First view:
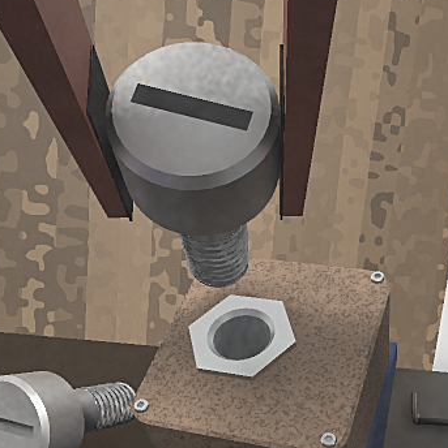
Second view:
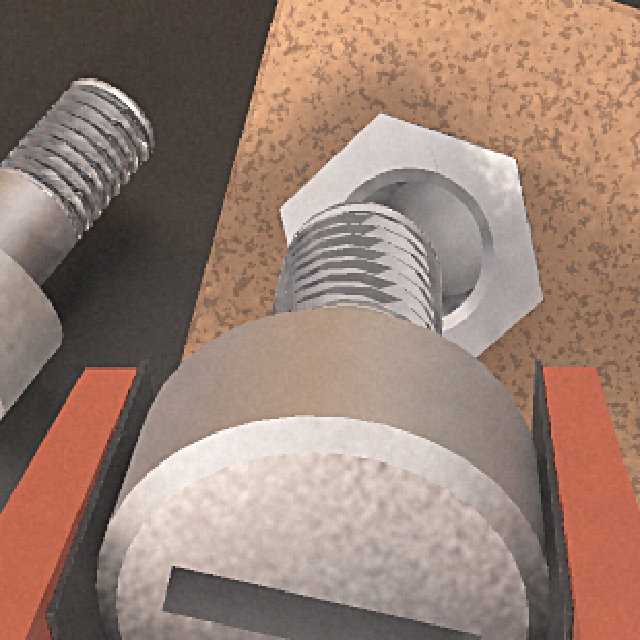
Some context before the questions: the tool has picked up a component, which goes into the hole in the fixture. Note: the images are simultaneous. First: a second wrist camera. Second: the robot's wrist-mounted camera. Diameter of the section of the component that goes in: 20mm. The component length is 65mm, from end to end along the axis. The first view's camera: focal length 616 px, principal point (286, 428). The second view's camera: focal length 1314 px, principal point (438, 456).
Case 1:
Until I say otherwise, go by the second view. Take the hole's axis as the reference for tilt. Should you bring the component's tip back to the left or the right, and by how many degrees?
The right, 8°
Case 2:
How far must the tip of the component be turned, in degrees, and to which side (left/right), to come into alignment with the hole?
8 degrees, right
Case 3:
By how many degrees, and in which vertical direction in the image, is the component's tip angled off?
19° up
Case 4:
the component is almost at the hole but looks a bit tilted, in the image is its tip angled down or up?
its tip is angled up.
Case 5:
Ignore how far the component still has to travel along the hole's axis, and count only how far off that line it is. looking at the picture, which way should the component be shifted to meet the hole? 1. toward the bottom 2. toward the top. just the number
1
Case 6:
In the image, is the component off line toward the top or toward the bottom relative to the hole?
Toward the top
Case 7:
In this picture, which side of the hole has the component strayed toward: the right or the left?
It has strayed toward the left.
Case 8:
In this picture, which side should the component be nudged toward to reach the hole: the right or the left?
It should be nudged toward the right.
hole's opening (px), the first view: (240, 333)
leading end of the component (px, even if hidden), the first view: (218, 260)
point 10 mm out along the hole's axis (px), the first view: (235, 314)
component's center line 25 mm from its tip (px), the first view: (210, 215)
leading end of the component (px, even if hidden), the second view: (362, 273)
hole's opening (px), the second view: (410, 254)
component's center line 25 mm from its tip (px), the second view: (350, 375)
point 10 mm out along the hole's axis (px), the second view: (399, 261)
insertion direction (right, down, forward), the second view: [0.14, -0.25, 0.96]
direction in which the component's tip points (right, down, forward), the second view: [0.00, -0.56, 0.83]
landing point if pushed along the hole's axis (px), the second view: (406, 247)
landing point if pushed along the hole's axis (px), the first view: (239, 331)
